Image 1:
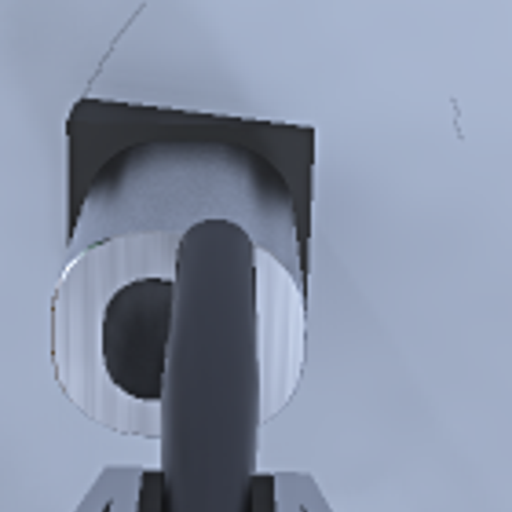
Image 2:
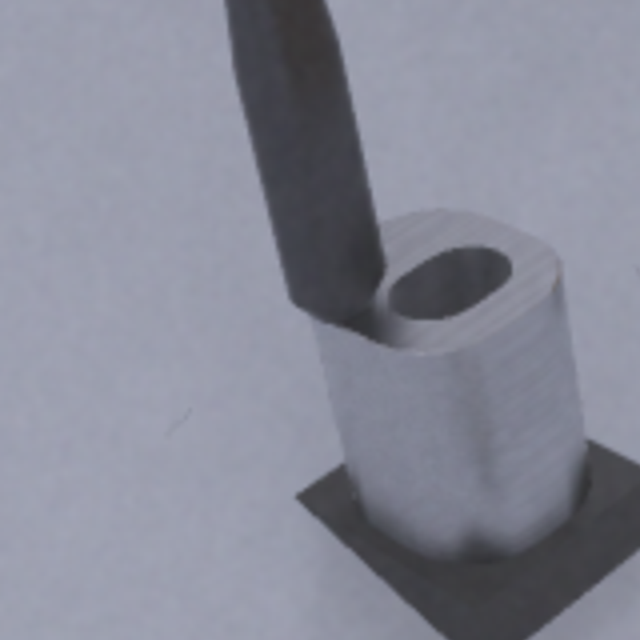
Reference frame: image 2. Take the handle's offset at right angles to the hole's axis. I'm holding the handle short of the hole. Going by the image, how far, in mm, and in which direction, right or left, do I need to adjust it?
14 mm, right

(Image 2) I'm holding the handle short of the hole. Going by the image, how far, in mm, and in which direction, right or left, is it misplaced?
14 mm, left

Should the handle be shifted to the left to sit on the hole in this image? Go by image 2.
No
